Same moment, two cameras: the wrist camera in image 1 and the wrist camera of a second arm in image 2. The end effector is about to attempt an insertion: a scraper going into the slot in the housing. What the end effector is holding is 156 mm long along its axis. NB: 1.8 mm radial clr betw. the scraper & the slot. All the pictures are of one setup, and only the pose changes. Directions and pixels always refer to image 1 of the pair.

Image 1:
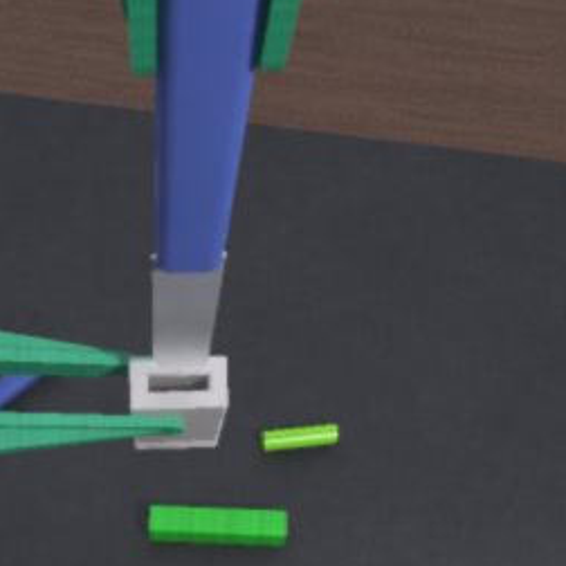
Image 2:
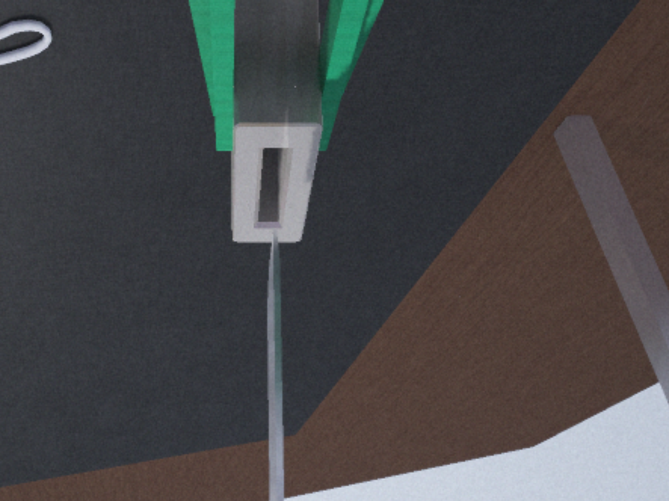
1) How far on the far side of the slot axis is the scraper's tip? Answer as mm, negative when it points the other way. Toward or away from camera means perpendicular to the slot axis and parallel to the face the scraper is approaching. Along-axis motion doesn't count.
0.0
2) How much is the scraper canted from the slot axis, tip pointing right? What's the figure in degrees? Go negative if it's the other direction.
0
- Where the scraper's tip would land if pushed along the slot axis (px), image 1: [178, 382]

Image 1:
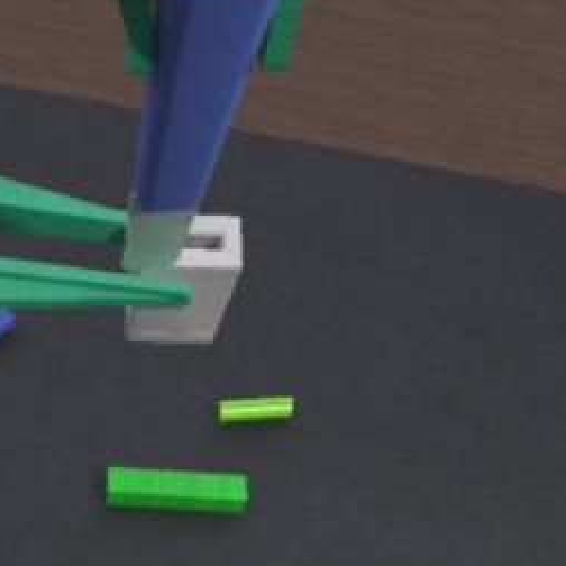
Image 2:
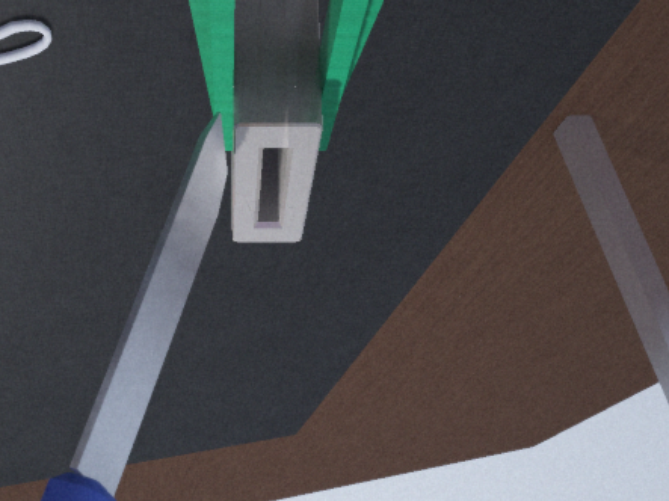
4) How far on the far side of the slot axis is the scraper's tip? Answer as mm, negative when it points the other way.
-13.1
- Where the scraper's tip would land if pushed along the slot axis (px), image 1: [148, 271]

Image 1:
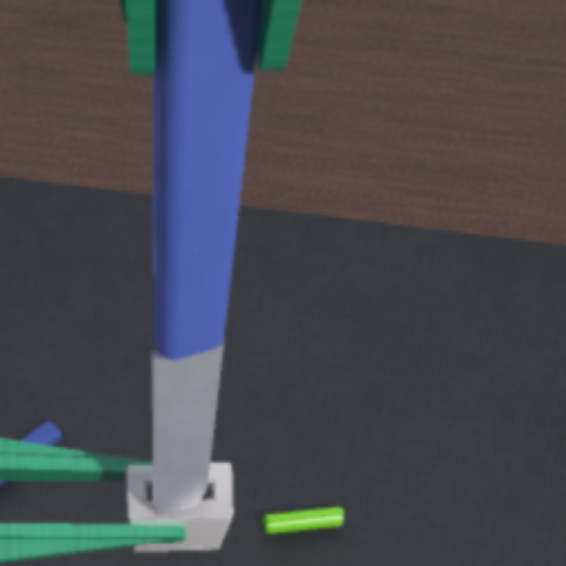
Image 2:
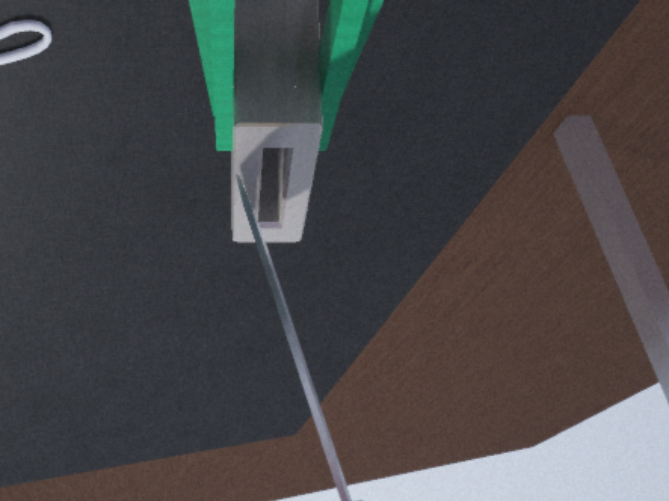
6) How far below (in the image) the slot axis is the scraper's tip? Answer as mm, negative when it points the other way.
5.6
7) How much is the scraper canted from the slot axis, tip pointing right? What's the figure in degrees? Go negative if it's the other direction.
0
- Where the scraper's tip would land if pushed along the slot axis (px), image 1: [179, 509]
